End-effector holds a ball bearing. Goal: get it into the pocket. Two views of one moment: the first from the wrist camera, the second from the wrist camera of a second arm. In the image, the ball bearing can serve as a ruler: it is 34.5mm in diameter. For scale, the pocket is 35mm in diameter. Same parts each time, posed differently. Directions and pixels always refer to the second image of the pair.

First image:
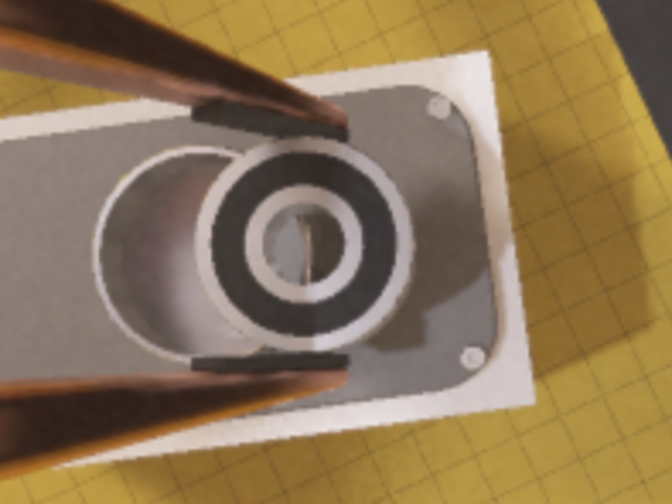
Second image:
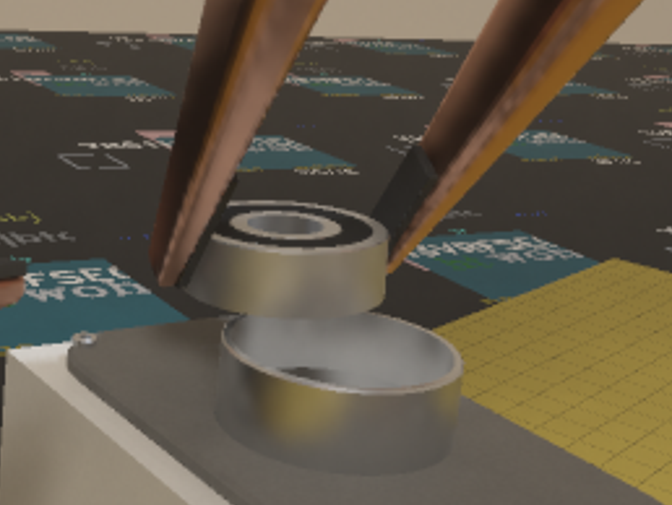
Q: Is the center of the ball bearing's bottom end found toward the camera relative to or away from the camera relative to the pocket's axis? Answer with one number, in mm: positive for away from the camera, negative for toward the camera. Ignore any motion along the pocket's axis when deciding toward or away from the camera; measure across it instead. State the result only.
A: 16.8
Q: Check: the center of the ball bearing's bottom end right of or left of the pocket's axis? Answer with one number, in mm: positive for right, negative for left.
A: -10.6

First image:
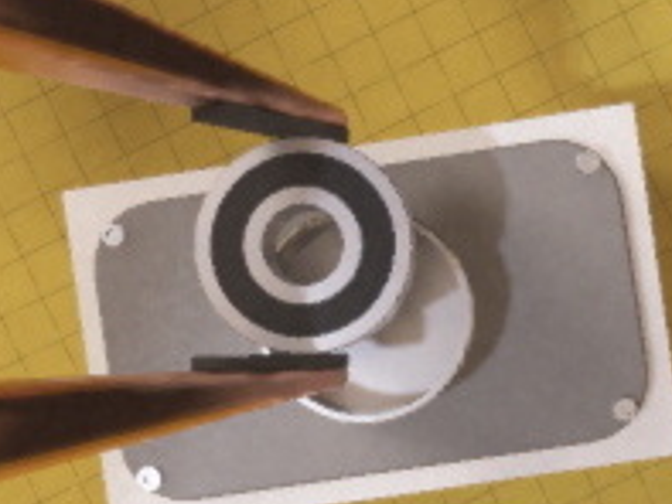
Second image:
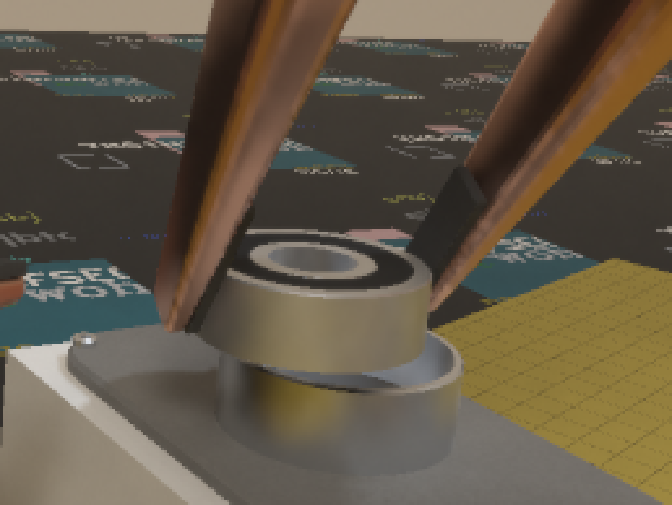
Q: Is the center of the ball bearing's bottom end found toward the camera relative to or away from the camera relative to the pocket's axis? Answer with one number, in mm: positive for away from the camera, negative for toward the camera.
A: -11.9
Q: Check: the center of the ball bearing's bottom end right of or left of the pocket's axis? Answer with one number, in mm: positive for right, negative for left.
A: -5.5
